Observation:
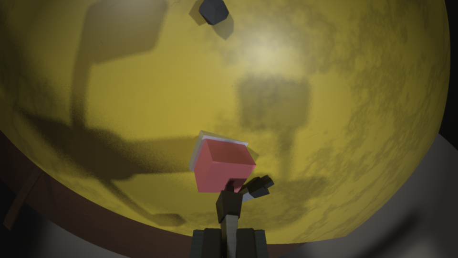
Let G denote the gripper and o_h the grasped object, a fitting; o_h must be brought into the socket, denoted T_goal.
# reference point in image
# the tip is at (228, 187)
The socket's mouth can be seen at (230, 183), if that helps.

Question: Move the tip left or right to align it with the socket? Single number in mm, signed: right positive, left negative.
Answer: 1.8
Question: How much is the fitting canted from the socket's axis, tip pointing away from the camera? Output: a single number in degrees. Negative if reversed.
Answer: 6
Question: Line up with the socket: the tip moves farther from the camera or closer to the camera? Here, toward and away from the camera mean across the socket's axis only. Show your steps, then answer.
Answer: Tip at (228, 187), socket at (230, 183)
Gap along the axis ≈ 7.5 mm
Pushed straight in, it lands at (225, 179)
Its miss has a component of 5.1 px closer to the camera
Scale that way ≈ 0.75 px/mm
Offset = 5.1 / 0.75 = 6.8 mm
So: Farther
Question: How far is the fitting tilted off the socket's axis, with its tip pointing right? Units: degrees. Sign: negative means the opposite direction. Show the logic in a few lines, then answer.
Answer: Tip at (228, 187)
30 mm back along its center line: (228, 226)
If it were straight, that would be at (243, 225)
The difference has a component of 13.8 px left
At about 1.66 px/mm, that's 13.8 / 1.66 = 8.3 mm
Its rear end leans asin(8.3 / 30) = 16° that way, so its tip points right
So: 16
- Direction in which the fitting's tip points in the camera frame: [0.00, -0.55, 0.84]
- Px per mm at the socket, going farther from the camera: 0.7
